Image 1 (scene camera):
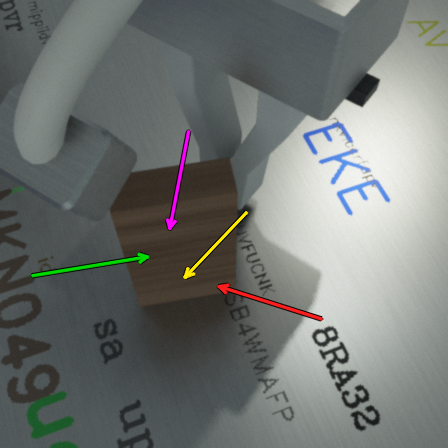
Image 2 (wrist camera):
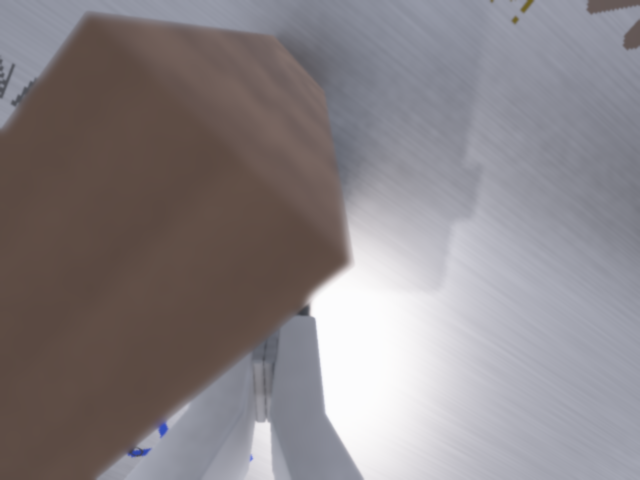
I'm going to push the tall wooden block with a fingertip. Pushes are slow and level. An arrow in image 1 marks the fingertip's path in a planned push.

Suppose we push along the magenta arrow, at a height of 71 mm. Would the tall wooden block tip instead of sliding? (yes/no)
yes
